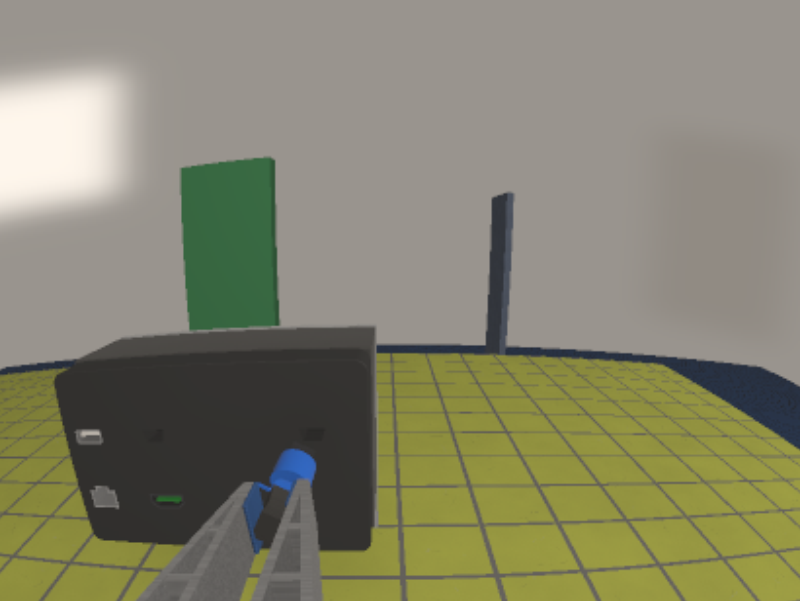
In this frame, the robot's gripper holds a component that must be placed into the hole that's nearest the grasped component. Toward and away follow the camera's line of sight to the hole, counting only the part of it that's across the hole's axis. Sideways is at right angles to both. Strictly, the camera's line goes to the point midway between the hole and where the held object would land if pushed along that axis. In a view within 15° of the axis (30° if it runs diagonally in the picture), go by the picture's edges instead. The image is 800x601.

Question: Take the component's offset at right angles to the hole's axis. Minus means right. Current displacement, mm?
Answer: 1.1 mm
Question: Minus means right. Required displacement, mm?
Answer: -1.1 mm
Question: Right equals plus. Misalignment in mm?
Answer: -1.1 mm
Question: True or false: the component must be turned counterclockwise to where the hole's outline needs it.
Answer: True
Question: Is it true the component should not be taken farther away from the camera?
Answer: Yes
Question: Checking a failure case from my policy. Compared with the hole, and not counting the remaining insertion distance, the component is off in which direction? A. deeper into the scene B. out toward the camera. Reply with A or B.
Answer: A
